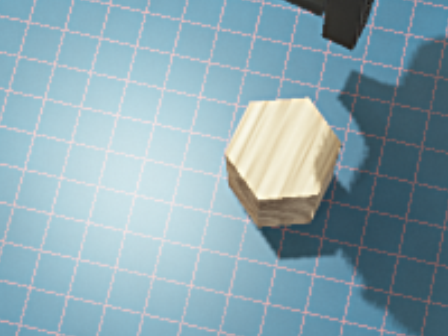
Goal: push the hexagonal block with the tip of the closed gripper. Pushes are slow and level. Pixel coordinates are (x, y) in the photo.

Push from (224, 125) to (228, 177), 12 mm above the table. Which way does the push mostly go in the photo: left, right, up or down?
down

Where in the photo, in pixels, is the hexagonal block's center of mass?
(281, 165)

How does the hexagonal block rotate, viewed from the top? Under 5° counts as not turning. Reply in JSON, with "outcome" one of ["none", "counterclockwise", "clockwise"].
{"outcome": "counterclockwise"}
